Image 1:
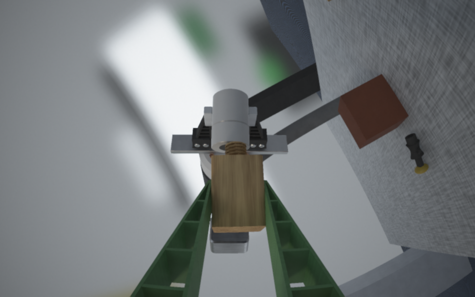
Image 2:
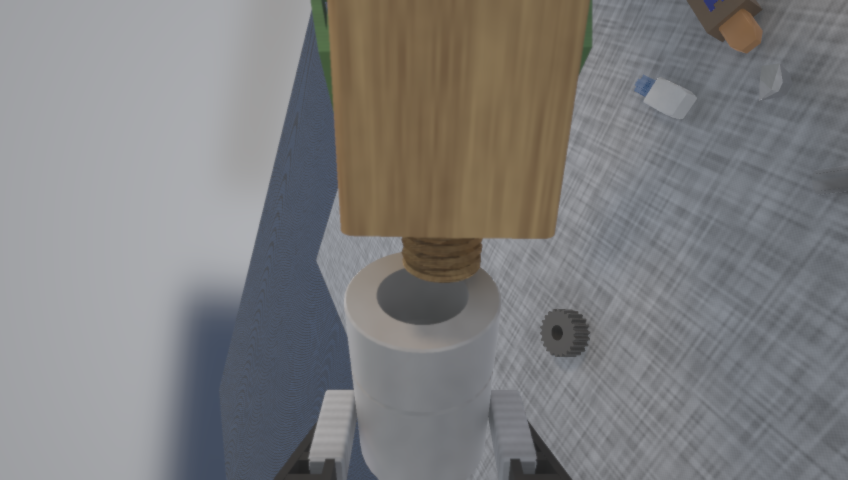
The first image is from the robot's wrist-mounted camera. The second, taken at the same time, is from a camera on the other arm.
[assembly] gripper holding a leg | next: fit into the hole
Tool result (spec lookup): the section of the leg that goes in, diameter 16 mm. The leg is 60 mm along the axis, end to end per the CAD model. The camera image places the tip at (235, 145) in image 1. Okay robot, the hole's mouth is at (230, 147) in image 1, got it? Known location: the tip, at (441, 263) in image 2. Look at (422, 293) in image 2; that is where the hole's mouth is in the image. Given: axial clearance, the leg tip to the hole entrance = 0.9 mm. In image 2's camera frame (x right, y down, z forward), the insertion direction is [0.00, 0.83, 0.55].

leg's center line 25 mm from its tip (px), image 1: (236, 178)
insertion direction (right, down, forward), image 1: [-0.01, -0.95, 0.31]
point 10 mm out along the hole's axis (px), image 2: (422, 248)
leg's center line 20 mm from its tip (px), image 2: (445, 166)
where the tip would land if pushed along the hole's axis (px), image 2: (441, 267)
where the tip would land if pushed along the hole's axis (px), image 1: (235, 144)
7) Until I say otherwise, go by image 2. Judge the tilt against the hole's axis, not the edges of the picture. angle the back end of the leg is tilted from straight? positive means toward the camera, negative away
-6°
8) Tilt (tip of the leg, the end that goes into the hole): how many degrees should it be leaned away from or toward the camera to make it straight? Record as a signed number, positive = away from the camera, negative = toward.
6°
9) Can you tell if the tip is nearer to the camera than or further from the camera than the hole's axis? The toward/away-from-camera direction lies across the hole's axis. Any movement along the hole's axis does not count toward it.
further
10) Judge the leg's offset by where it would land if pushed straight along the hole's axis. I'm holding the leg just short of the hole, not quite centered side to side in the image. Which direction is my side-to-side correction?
Leftward.
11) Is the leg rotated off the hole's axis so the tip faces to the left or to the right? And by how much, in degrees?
1° left
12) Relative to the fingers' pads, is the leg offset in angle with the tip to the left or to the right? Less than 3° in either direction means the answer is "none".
none
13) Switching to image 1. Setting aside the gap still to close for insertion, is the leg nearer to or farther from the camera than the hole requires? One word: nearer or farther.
nearer
